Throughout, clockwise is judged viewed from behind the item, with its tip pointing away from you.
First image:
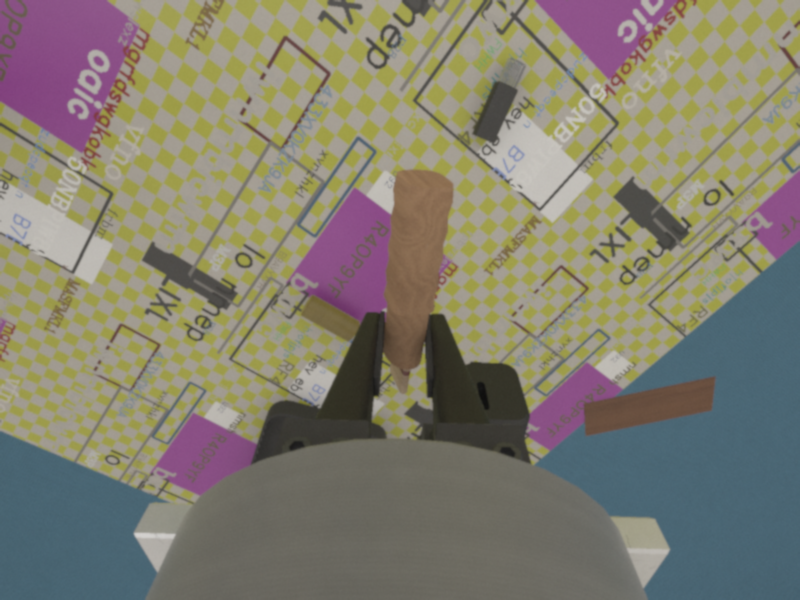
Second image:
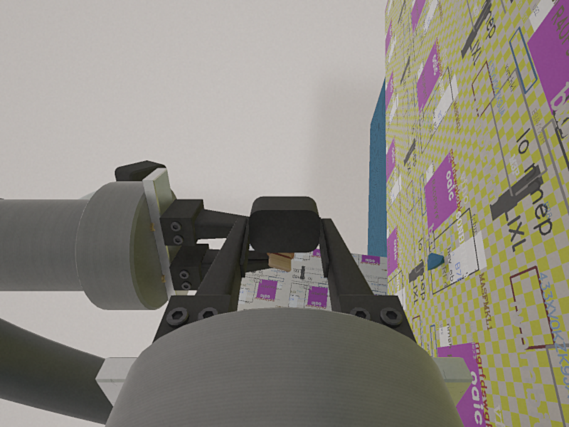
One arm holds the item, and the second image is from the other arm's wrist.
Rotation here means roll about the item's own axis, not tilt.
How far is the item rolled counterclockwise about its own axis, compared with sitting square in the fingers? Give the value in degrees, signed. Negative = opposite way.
21
